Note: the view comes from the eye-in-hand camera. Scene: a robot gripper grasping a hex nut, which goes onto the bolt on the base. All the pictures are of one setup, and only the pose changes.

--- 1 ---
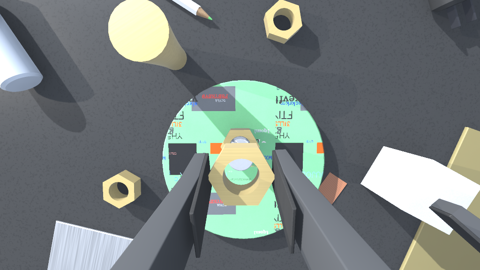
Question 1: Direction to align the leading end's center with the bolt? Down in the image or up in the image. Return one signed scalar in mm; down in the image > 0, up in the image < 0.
0.0

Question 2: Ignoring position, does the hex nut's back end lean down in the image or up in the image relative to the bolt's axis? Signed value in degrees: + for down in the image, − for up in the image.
0

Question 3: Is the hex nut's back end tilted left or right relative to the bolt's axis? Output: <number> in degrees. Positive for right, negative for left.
0

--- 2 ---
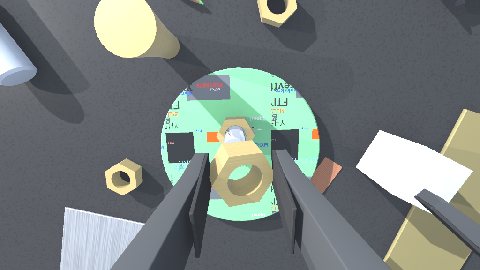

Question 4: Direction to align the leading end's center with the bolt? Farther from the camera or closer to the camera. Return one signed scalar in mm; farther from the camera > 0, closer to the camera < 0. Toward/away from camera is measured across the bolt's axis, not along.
0.6

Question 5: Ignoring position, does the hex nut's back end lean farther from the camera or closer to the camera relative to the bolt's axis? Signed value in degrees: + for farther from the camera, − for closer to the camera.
9

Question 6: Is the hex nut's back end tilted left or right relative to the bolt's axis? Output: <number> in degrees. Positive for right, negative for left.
18

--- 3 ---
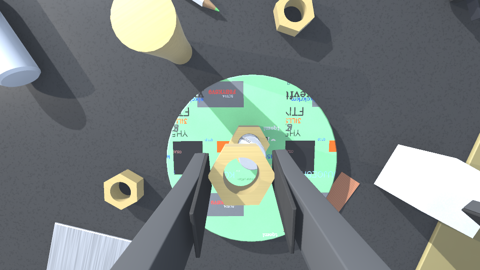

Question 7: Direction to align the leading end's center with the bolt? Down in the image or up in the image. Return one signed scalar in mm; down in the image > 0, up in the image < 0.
-3.4

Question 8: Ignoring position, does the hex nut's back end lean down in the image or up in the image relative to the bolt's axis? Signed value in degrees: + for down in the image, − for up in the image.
-4

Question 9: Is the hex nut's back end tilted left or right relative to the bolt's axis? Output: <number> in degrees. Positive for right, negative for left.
1

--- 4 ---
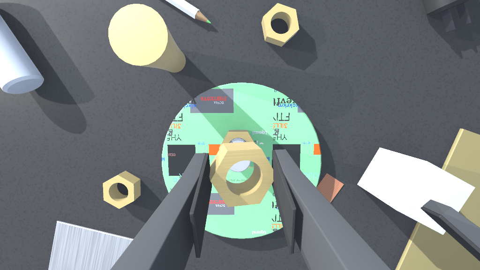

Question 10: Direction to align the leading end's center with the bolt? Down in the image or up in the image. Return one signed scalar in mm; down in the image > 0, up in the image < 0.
2.1

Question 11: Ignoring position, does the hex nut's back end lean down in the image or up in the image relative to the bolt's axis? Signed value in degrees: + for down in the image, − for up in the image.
5

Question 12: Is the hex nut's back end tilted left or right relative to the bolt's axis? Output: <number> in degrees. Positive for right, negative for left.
12

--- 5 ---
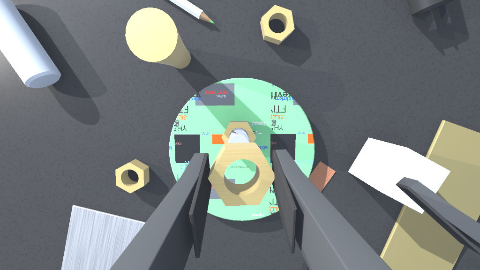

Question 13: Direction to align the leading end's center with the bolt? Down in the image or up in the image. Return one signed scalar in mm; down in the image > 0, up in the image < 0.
-3.1

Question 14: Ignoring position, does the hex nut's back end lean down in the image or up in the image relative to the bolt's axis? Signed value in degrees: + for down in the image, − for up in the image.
1

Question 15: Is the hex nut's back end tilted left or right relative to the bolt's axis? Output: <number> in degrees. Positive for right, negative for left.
5

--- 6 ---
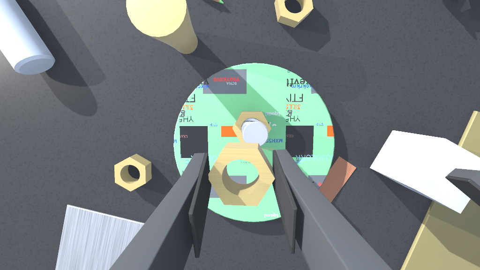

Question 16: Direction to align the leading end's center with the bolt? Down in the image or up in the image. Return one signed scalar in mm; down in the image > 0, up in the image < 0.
-13.4

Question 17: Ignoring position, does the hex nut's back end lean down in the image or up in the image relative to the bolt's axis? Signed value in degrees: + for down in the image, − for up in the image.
2

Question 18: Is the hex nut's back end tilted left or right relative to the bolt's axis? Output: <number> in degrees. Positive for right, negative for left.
-6

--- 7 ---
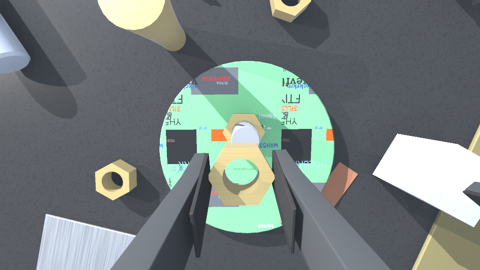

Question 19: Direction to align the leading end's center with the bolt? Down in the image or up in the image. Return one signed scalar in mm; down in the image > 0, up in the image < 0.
-12.4

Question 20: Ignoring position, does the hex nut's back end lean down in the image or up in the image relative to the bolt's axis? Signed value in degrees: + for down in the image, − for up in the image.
0

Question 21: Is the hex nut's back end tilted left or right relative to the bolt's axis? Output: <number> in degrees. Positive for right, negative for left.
-1

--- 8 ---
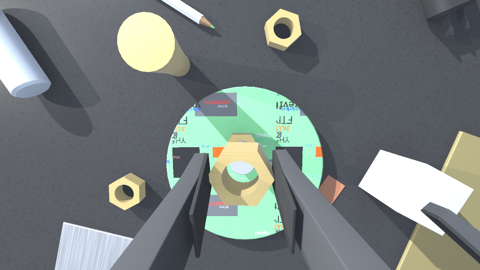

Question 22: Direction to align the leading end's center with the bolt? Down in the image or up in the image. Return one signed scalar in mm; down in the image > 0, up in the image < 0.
5.2

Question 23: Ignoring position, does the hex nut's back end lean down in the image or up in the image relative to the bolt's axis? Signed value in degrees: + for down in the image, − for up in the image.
7

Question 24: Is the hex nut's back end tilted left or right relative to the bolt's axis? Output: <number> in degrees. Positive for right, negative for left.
-7
